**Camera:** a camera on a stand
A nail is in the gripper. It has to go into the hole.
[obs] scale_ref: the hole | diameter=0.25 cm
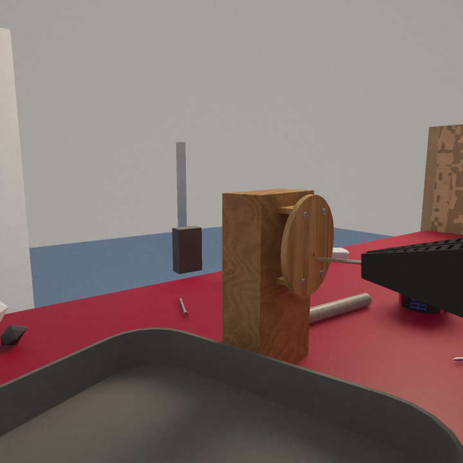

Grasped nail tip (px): (314, 258)
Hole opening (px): (314, 255)
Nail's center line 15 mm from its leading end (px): (338, 260)
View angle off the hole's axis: 64°
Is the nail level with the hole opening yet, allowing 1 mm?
Yes
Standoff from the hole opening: 0.2 mm
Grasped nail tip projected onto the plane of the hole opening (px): (313, 258)
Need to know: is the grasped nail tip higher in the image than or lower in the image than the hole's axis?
Lower
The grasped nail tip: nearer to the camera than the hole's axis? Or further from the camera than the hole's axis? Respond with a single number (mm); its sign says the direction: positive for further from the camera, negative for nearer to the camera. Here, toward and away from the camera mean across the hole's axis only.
0.5
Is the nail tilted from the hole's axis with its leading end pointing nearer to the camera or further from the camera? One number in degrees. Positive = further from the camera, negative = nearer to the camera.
1
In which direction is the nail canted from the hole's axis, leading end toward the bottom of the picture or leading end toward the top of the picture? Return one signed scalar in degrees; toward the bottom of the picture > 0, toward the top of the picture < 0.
4
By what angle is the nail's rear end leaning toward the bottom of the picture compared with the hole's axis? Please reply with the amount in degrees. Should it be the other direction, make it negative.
-4
